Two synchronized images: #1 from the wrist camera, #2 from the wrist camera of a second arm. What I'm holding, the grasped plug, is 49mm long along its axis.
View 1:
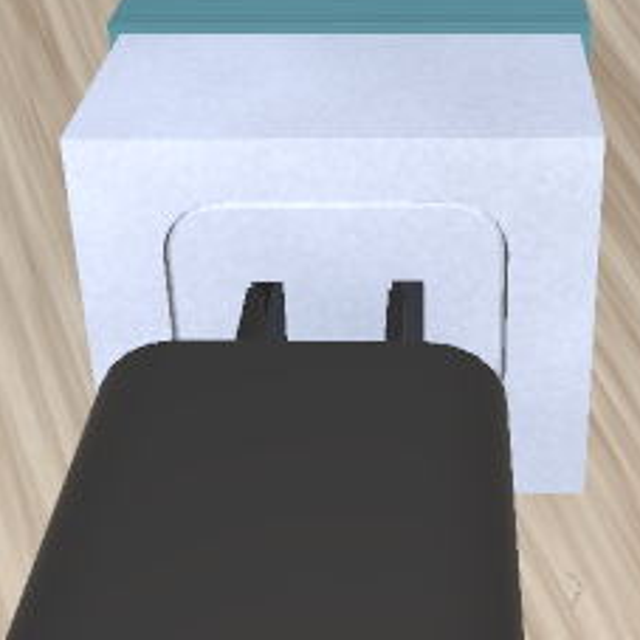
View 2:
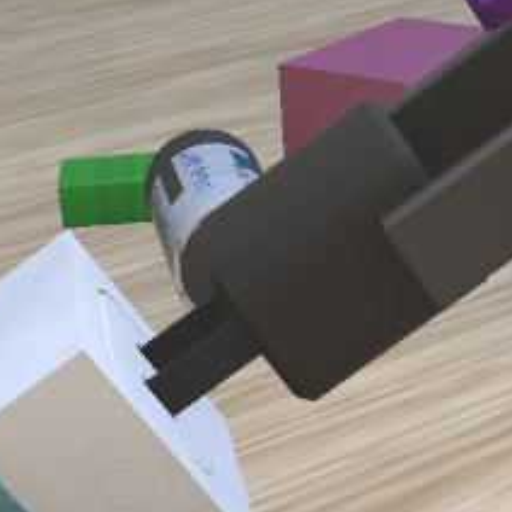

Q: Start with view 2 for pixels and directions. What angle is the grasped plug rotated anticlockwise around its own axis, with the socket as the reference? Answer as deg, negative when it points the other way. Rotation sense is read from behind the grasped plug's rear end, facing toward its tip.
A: -1
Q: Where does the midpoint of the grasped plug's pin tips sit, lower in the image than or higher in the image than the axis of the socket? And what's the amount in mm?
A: Lower, 0.2 mm
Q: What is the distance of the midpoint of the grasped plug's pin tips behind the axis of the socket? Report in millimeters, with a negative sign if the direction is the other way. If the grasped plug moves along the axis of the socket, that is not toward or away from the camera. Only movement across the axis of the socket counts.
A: -1.1
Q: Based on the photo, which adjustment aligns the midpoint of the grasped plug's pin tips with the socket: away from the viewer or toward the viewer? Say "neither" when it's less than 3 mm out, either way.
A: neither
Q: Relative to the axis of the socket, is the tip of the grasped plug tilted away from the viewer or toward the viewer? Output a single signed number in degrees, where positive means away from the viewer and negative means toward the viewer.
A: 0
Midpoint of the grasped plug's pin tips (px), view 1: [327, 314]
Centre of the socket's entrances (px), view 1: [339, 315]
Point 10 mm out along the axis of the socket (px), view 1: [329, 394]
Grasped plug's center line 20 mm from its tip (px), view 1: [303, 488]
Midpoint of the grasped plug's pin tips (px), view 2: [156, 381]
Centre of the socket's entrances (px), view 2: [156, 380]
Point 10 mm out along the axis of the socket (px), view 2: [211, 340]
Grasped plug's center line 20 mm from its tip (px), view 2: [268, 301]
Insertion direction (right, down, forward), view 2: [-0.81, 0.56, 0.18]
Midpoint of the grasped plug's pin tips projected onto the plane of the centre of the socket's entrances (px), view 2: [155, 382]
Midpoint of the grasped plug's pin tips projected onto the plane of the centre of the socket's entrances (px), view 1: [327, 313]
